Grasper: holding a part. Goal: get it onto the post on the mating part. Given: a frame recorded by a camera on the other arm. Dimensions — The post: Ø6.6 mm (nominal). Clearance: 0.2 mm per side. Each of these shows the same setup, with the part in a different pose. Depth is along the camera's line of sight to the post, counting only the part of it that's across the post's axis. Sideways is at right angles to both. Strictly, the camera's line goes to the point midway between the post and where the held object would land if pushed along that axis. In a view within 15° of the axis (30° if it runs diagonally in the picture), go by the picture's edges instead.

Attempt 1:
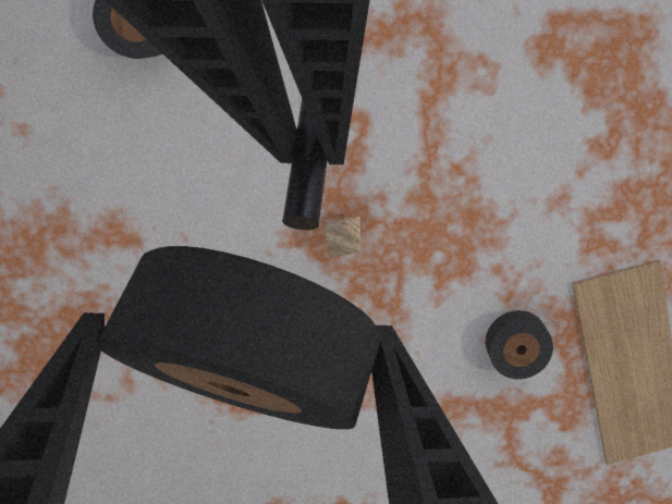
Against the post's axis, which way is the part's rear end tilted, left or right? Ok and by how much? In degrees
left, 12°

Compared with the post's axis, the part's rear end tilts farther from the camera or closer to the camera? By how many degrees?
0°

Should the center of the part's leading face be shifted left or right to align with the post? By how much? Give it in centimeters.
right, 0.41 cm
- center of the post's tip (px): [300, 223]

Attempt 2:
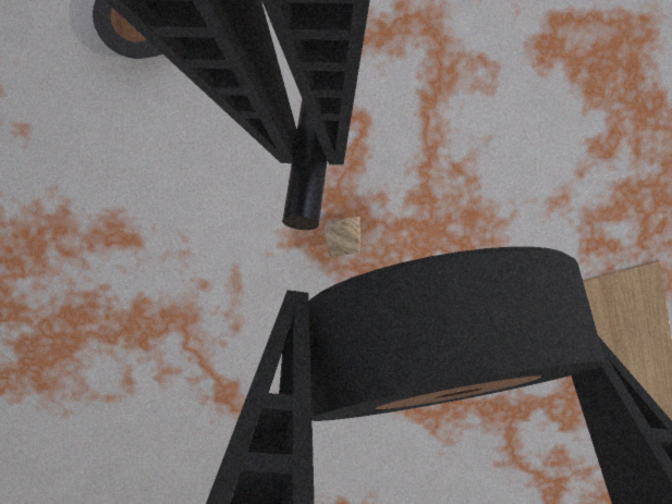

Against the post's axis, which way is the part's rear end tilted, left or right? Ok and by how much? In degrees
right, 13°

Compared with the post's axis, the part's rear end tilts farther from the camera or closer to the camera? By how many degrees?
farther, 3°

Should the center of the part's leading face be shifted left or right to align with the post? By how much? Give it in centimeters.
left, 2.34 cm
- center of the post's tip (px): [300, 223]

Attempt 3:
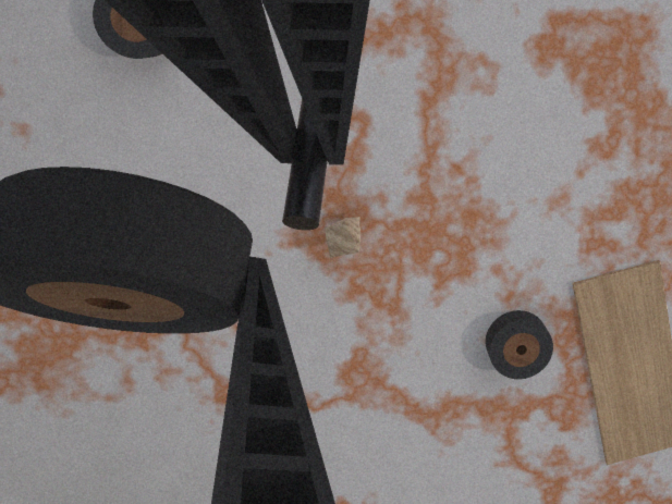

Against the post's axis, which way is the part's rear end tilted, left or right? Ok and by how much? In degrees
0°

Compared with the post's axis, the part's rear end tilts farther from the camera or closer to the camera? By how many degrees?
0°

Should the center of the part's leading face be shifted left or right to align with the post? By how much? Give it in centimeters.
right, 2.79 cm
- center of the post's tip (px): [300, 223]

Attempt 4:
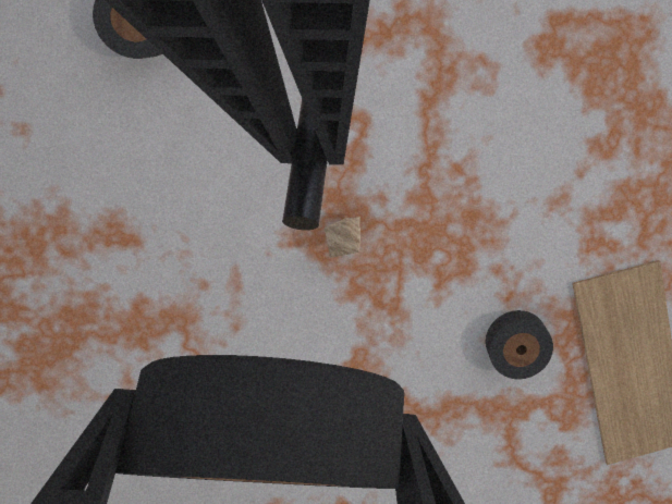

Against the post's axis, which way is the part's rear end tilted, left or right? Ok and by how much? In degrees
0°

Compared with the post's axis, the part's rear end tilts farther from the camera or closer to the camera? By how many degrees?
0°

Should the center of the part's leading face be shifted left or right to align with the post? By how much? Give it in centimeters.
0.00 cm
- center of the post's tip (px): [300, 223]

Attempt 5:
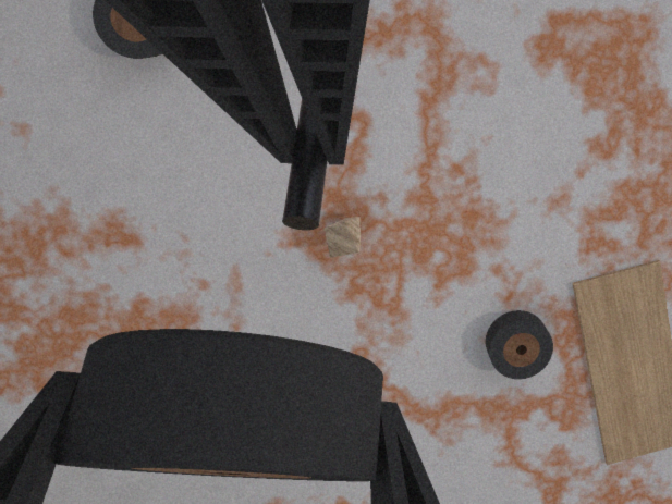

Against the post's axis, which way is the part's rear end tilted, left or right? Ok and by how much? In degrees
0°

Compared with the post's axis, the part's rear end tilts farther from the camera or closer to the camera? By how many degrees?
0°

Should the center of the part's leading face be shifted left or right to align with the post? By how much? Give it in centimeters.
right, 0.55 cm
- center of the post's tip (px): [300, 223]

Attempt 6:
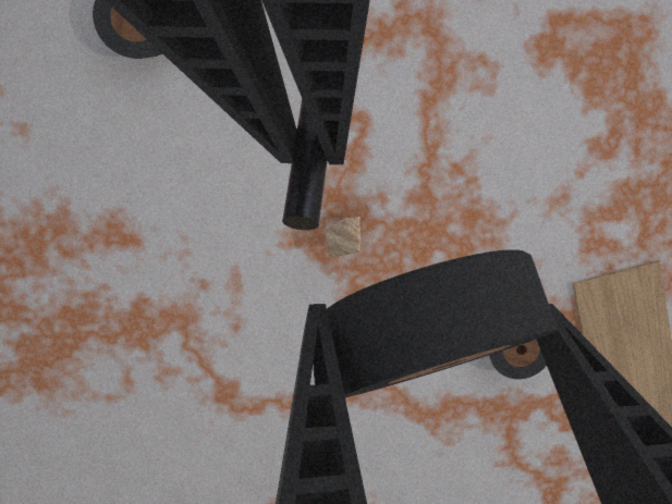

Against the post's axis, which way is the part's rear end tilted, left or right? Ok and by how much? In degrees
right, 20°

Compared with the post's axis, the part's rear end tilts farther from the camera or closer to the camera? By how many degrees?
farther, 6°

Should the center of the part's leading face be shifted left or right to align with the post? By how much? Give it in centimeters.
left, 2.40 cm
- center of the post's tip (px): [300, 223]

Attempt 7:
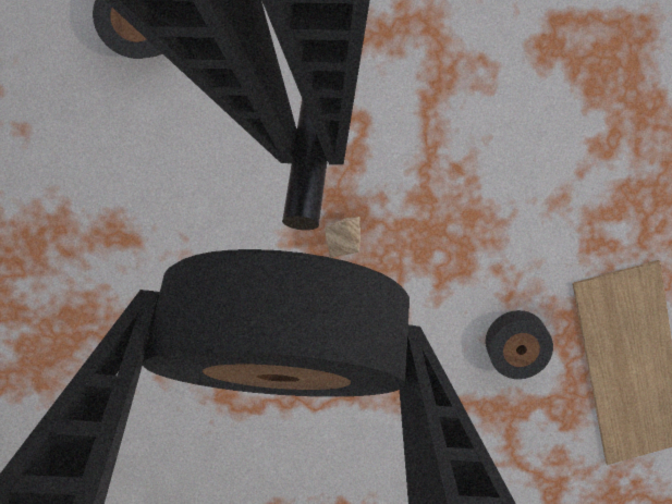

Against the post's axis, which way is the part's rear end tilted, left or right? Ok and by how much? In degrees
0°

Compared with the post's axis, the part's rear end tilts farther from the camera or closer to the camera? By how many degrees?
0°

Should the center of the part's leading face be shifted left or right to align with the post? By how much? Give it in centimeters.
0.00 cm
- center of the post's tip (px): [300, 223]
